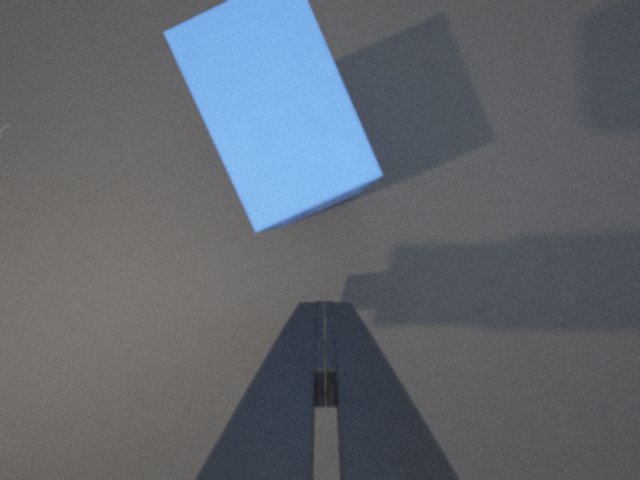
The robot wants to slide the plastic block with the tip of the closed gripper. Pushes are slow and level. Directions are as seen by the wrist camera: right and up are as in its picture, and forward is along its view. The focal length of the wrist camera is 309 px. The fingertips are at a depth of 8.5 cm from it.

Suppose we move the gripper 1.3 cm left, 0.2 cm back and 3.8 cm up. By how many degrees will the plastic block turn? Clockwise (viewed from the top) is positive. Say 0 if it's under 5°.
25

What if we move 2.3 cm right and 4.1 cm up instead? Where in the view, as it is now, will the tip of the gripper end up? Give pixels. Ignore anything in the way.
(408, 166)

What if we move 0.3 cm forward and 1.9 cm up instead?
(324, 245)
